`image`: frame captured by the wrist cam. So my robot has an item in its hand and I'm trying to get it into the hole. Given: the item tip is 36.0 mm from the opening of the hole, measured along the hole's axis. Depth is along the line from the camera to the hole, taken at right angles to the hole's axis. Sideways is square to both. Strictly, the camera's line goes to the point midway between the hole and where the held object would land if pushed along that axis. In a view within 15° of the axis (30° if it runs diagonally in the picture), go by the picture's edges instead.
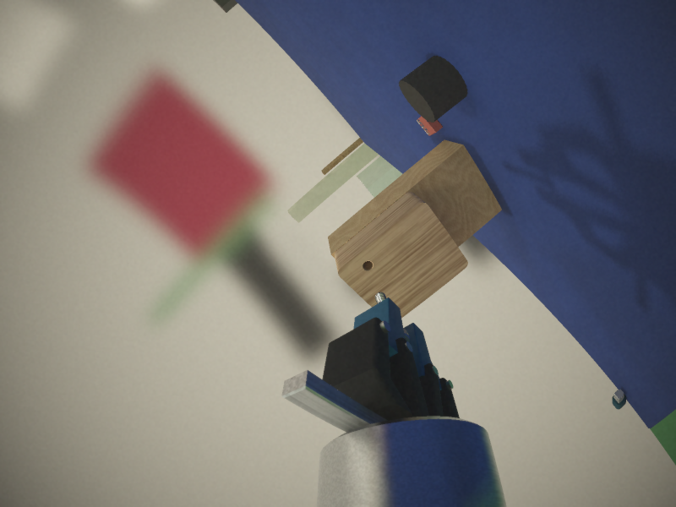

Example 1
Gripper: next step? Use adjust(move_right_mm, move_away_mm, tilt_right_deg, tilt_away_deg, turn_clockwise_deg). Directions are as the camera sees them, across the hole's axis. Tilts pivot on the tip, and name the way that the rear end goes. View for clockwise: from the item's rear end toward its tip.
adjust(0.0, -0.1, 0, 0, 0)
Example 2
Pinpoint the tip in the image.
(380, 296)
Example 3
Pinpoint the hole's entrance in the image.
(367, 265)
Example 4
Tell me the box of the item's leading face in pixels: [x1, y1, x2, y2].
[374, 291, 385, 300]
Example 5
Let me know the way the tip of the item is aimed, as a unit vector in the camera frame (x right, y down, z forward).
[-0.13, -0.40, 0.91]
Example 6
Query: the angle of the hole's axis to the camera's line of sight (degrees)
30°
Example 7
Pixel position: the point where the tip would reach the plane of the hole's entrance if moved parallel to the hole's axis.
(368, 265)
